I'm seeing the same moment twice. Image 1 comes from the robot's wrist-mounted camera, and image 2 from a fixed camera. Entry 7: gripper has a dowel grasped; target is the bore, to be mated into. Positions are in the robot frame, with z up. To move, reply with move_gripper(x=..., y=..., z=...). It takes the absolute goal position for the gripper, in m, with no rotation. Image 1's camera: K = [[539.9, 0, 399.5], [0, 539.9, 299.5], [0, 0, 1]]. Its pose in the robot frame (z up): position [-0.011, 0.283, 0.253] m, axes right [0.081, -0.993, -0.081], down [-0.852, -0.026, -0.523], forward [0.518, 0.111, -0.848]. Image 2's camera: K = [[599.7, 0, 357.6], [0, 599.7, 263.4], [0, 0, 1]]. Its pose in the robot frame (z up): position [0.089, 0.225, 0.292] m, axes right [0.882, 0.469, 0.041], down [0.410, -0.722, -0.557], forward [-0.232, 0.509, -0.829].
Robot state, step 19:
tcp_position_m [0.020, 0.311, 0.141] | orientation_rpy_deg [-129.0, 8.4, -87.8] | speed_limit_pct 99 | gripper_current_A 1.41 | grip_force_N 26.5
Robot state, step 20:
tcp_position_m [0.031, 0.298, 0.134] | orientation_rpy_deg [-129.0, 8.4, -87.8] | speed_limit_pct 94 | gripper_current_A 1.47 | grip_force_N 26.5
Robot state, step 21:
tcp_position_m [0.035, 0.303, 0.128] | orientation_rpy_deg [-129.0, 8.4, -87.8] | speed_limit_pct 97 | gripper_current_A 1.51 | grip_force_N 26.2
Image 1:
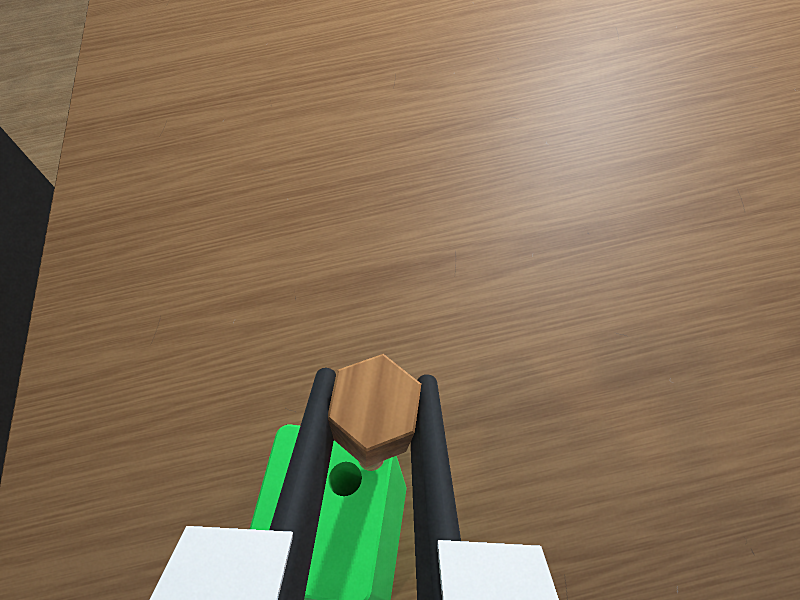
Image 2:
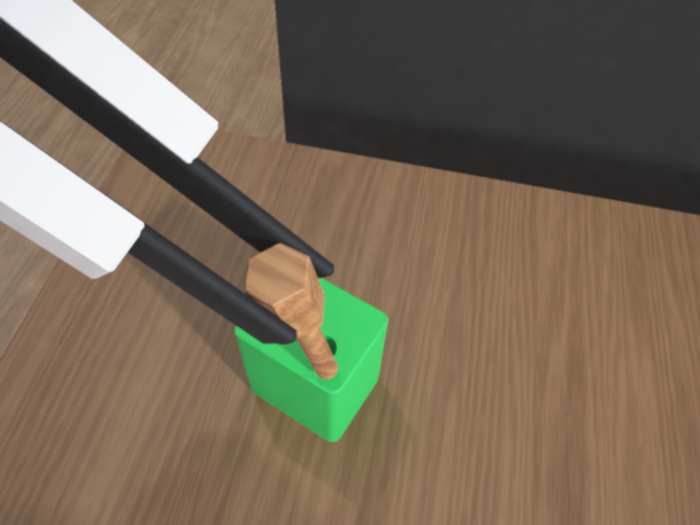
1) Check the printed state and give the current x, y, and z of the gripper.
[0.035, 0.303, 0.128]
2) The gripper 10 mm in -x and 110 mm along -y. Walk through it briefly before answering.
Now at [0.035, 0.303, 0.128]
Move by [-0.010, -0.110, 0.000]
x: 0.035 - 0.010 = 0.025
y: 0.303 - 0.110 = 0.193
z: 0.128 + 0.000 = 0.128
Final answer: move_gripper(x=0.025, y=0.193, z=0.128)
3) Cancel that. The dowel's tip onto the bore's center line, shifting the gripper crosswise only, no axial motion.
move_gripper(x=0.028, y=0.312, z=0.128)
